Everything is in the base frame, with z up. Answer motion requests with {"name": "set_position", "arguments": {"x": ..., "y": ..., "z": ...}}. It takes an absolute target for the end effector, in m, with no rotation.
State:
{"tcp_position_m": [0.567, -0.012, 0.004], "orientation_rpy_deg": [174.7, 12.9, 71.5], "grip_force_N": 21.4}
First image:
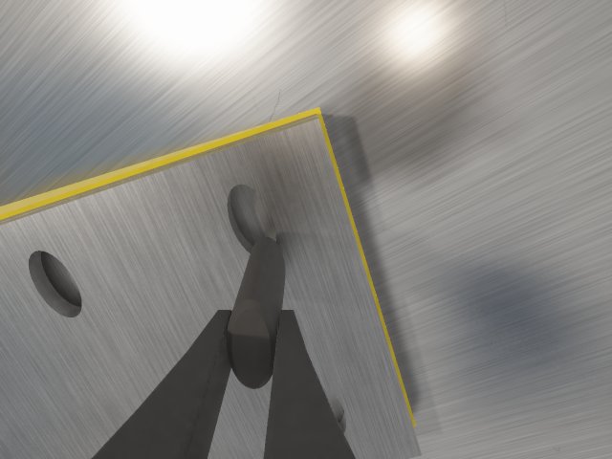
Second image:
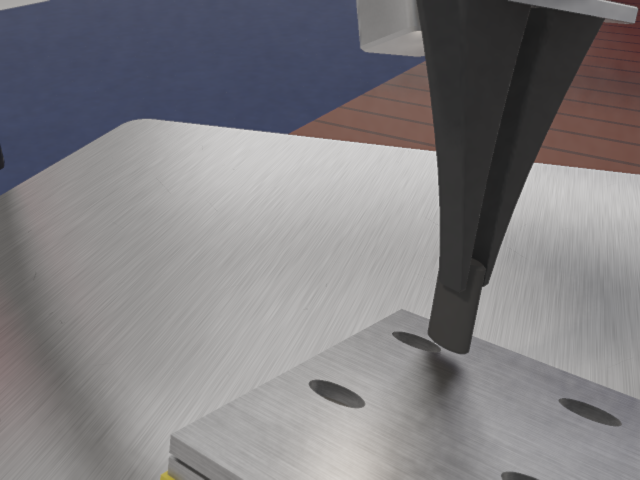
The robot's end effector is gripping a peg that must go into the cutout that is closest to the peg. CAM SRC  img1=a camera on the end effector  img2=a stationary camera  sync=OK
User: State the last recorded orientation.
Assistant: [174.7, 12.9, 71.5]

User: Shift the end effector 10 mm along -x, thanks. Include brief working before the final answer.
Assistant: Now at [0.567, -0.012, 0.004]
Move by [-0.010, 0.000, 0.000]
x: 0.567 - 0.010 = 0.557
y: -0.012 + 0.000 = -0.012
z: 0.004 + 0.000 = 0.004
Final answer: {"name": "set_position", "arguments": {"x": 0.557, "y": -0.012, "z": 0.004}}
